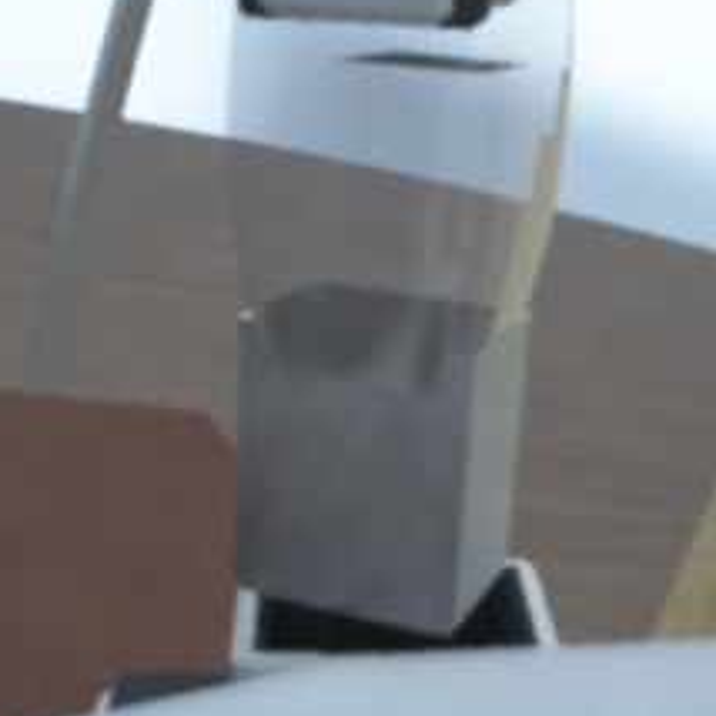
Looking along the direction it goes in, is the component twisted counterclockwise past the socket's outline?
No.

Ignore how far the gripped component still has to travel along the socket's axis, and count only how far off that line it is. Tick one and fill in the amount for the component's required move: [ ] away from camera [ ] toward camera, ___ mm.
Away from camera, 1 mm

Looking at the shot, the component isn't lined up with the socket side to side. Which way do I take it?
Right

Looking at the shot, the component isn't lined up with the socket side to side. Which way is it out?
Left
